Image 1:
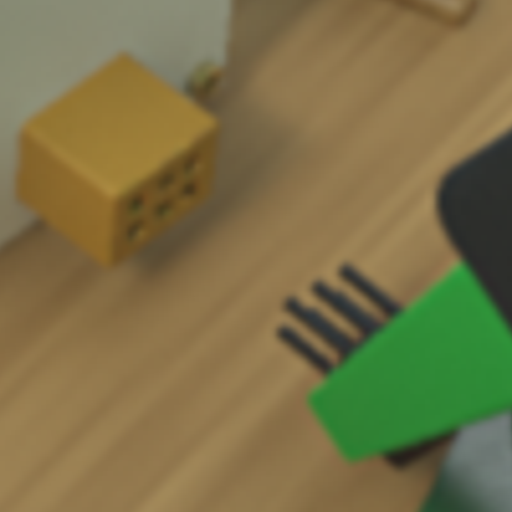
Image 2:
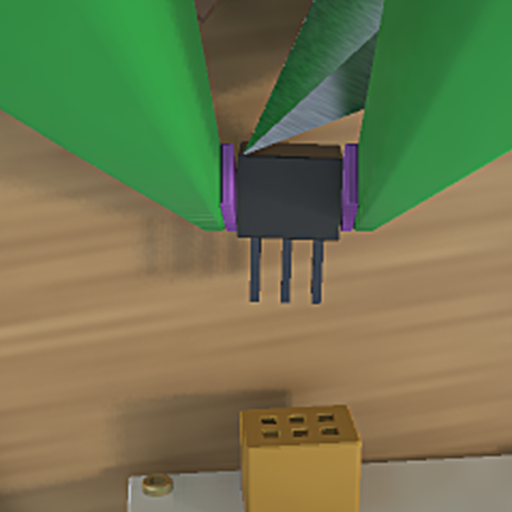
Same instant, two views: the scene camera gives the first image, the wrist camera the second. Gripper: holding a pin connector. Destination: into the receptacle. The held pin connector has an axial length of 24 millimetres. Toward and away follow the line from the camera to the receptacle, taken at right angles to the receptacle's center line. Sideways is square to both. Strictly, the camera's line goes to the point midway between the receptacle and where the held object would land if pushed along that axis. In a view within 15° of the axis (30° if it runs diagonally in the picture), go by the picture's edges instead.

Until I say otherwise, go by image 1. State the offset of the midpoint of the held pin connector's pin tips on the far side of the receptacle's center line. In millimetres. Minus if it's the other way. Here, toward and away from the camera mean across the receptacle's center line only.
2.5
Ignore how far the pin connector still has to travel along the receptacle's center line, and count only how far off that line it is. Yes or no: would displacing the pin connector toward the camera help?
Yes
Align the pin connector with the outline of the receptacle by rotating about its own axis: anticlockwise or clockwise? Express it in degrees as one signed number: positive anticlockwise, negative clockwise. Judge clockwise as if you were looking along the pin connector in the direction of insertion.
6
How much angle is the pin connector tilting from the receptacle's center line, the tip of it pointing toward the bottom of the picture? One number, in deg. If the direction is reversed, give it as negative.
-2
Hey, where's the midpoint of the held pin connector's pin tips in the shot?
(311, 298)
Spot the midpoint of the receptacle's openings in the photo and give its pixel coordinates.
(165, 197)
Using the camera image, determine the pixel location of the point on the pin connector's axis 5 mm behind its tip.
(339, 322)
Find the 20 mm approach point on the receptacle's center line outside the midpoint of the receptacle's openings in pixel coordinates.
(279, 283)
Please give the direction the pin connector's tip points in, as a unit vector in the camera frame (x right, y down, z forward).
[-0.64, -0.53, 0.56]
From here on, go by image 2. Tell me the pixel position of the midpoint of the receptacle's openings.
(299, 425)
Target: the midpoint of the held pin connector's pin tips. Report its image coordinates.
(285, 296)
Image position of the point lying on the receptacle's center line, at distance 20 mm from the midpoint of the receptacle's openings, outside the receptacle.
(299, 319)
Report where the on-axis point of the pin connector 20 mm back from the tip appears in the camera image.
(289, 177)
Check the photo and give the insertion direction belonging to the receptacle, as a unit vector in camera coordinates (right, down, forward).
[0.00, 0.91, 0.40]
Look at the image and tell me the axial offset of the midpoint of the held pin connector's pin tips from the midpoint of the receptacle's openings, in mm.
23.7 mm
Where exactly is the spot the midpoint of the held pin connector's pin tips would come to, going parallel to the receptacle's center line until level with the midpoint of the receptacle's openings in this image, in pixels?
(285, 421)
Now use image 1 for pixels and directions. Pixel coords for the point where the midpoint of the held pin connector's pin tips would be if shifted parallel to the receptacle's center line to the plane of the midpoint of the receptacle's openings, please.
(176, 196)
